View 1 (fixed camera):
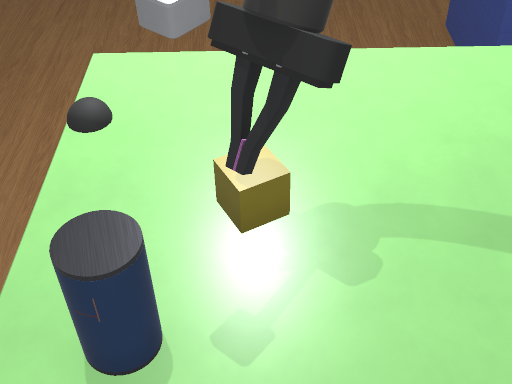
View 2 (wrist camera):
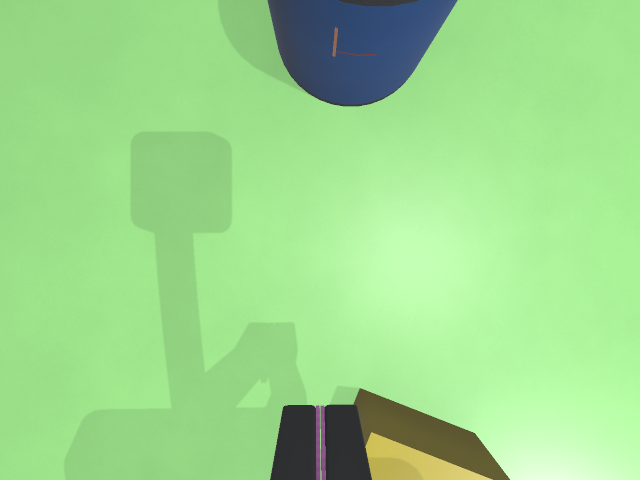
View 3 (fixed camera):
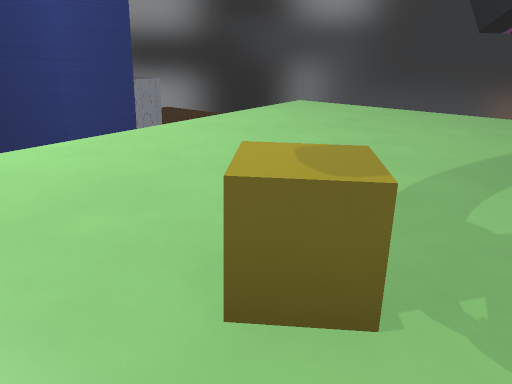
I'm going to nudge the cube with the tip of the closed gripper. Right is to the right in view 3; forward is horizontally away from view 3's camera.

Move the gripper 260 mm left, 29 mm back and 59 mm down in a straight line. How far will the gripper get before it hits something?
All the way
